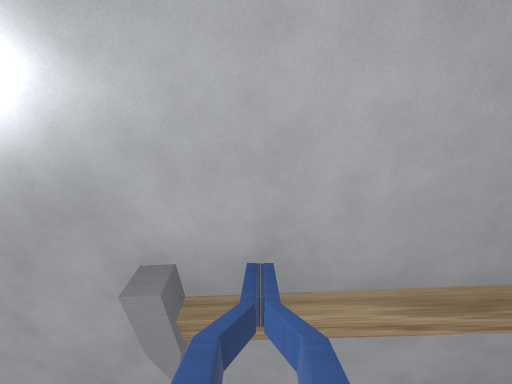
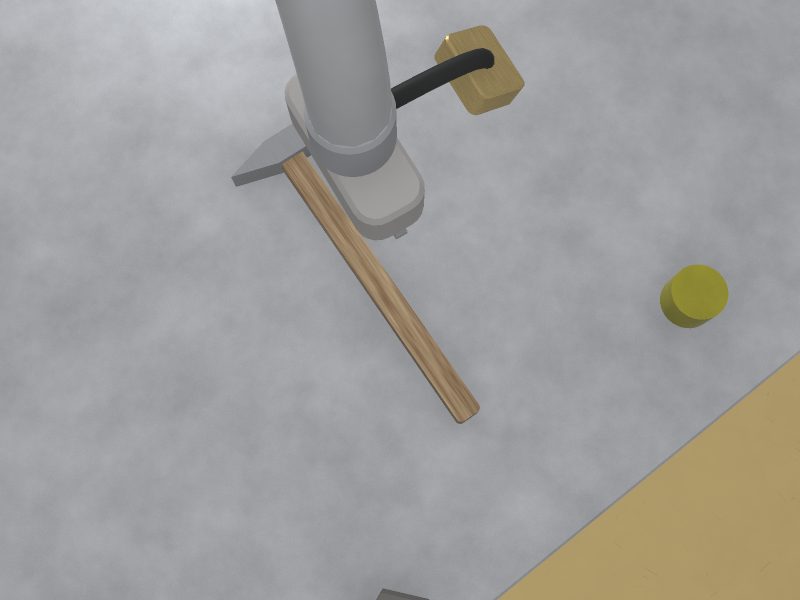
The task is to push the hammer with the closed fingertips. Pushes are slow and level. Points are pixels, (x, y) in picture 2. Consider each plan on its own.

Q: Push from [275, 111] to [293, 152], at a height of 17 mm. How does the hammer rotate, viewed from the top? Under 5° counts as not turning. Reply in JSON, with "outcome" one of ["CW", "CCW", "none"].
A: {"outcome": "none"}

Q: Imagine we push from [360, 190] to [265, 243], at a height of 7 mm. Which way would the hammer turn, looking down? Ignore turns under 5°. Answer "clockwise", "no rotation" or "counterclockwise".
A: clockwise

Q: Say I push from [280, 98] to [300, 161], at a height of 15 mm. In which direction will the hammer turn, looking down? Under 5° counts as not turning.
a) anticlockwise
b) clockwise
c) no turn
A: c

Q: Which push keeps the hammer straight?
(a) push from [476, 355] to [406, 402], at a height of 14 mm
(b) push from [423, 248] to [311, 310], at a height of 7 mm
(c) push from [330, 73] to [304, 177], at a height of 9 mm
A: (c)

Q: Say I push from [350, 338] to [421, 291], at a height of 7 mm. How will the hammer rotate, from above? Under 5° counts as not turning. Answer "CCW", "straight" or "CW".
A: CCW

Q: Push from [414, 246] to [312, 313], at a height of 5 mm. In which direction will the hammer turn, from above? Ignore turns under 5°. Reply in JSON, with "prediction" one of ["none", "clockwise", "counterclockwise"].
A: {"prediction": "clockwise"}

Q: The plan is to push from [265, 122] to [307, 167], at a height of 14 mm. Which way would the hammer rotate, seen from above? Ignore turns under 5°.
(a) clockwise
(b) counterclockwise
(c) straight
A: c

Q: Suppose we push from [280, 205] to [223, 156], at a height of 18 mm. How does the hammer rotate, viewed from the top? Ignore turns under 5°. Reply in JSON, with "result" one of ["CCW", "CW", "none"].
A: {"result": "CW"}

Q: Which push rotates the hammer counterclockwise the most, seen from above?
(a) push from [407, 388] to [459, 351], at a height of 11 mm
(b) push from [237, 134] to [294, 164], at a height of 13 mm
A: (a)
